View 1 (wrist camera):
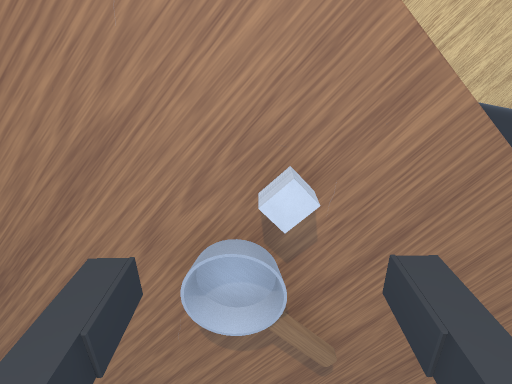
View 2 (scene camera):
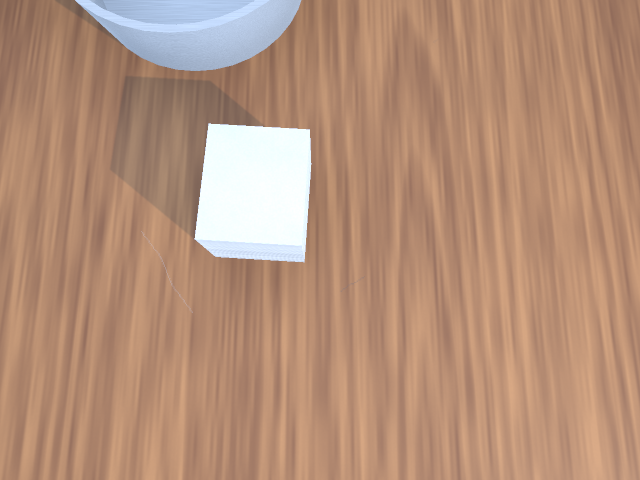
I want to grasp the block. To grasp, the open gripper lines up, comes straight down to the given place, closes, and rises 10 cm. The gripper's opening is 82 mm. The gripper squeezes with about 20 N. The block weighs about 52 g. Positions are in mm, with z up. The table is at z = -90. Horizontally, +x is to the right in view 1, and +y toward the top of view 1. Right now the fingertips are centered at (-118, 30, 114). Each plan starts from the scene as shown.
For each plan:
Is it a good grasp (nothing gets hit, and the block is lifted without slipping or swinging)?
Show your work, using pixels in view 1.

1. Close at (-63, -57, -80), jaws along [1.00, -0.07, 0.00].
Open fingertips: (273, 216) and (351, 221)
Their height above the table: 10 mm
Way in: a finger hits the block at (274, 223).
Answer: No

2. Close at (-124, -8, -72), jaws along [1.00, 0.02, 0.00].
Open fingertips: (211, 178) and (296, 177)
Their height above the table: 18 mm
Way in: a finger hits the block at (298, 192).
Answer: No

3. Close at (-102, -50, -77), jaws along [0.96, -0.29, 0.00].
Open fingertips: (236, 204) and (312, 224)
Their height above the table: 13 mm
Way in: clear.
The fingers overlap it by 22 mm from their tips.
They only catch its edge, so the first finger pushes it aside.
Answer: No

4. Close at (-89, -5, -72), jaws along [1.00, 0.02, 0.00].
Open fingertips: (247, 175) and (333, 174)
Their height above the table: 18 mm
Way in: clear.
The fingers overlap it by 17 mm from their tips.
They meet a corner or a slope.
That's too steep for friction to hold.
Answer: No

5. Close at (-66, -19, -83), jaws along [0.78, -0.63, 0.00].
Open fingertips: (281, 159) and (340, 207)
Their height above the table: 7 mm
Way in: clear.
The fingers overlap it by 28 mm from their tips.
They meet a corner or a slope.
That's too steep for friction to hold.
Answer: No

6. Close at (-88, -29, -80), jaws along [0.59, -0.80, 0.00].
Open fingertips: (265, 163) and (311, 222)
Their height above the table: 10 mm
Way in: clear.
The fingers overlap it by 25 mm from their tips.
Width at the pads: 39 mm
Once gripped, the pads press on it about 5° from head-on.
Weight: about 52 g
Center of mass: (287, 199), 3 mm horizontally from the middle of where it's gripped
The pads can hold that.
Answer: Yes

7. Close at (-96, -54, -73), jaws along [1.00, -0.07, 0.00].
Open fingertips: (241, 216) and (321, 221)
Their height above the table: 17 mm
Way in: clear.
The fingers overlap it by 17 mm from their tips.
They meet a corner or a slope.
That's too steep for friction to hold.
Answer: No
